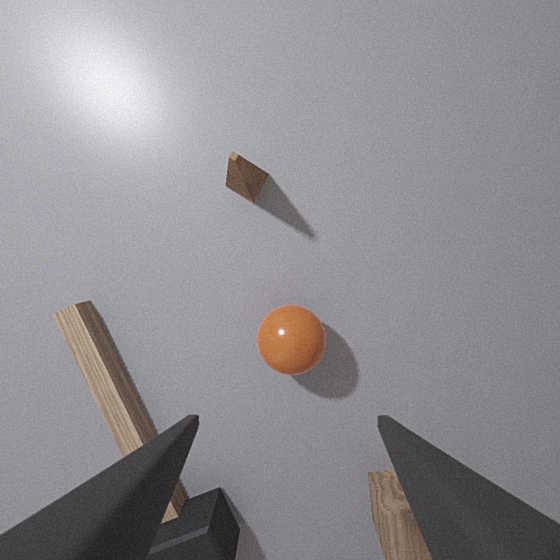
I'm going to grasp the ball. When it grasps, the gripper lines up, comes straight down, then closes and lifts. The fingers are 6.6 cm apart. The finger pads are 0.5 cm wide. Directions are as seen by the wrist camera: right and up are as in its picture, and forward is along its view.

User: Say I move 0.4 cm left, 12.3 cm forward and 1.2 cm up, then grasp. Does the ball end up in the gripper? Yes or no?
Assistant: No

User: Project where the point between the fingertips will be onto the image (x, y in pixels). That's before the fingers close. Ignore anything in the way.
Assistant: [278, 332]

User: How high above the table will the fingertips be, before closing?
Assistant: 5.0 cm

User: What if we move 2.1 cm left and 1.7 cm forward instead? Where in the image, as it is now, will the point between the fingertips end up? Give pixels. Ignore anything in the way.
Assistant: [237, 403]

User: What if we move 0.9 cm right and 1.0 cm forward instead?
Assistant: [309, 409]

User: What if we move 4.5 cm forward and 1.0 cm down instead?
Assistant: [285, 401]

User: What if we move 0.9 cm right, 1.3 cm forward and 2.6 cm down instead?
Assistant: [308, 468]

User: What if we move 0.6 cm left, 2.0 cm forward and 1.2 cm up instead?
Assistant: [272, 371]

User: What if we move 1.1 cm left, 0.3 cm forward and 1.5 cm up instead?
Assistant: [258, 376]

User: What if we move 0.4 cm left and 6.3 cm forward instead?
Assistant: [278, 371]

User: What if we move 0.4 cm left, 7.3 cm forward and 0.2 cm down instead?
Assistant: [277, 369]
